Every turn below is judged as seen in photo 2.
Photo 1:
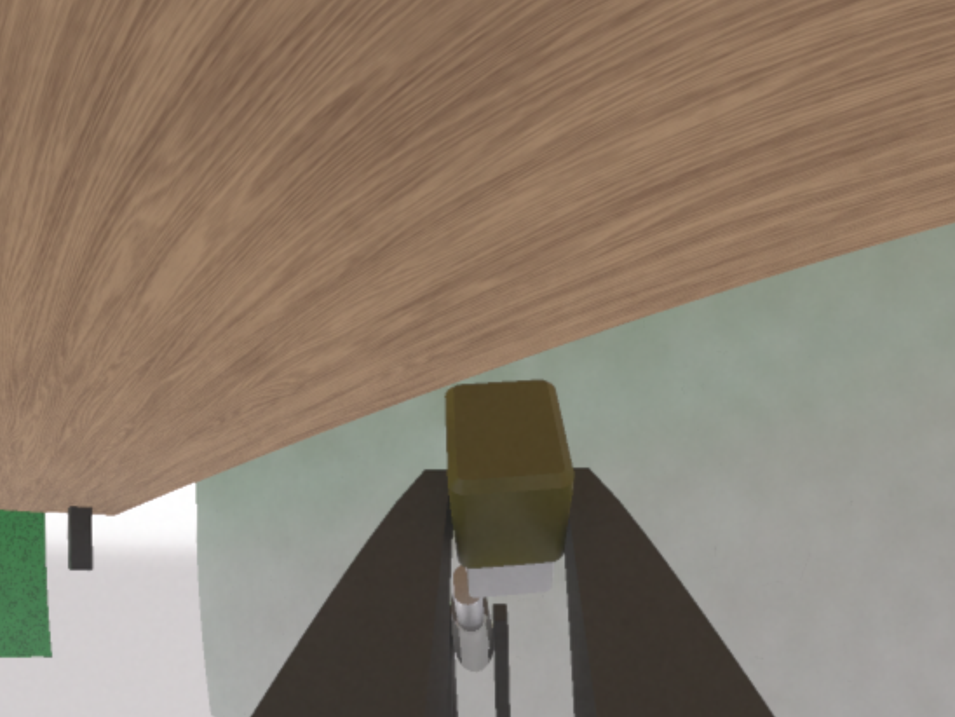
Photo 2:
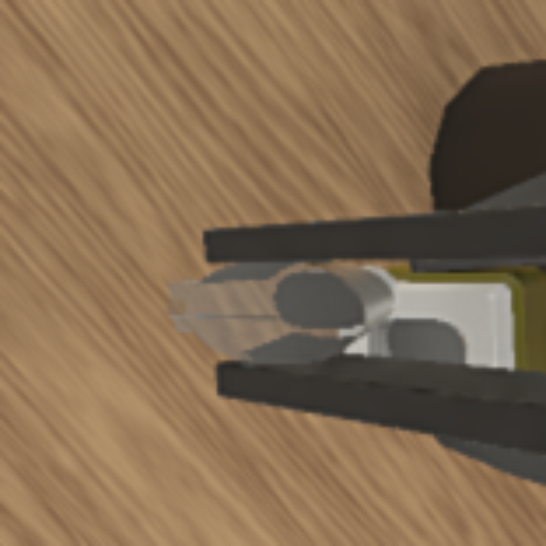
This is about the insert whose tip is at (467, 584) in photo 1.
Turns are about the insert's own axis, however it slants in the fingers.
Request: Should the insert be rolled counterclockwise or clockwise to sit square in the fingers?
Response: Counterclockwise
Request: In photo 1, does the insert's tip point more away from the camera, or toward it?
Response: Toward
